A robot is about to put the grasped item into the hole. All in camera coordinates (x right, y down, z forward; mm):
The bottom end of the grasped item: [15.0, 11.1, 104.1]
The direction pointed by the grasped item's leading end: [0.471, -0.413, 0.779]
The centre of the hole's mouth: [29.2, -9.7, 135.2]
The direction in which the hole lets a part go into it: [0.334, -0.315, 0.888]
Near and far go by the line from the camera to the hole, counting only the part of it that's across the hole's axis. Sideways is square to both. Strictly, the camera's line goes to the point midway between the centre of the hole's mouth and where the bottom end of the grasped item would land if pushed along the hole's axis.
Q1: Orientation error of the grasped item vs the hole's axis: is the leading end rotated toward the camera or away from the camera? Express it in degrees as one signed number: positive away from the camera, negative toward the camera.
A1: -10
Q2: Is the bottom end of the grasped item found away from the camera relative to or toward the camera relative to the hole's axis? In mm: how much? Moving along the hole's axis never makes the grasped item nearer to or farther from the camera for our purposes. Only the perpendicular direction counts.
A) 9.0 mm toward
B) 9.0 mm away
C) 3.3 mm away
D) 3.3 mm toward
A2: B
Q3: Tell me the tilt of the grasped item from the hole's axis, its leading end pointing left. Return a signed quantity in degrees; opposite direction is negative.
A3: -5
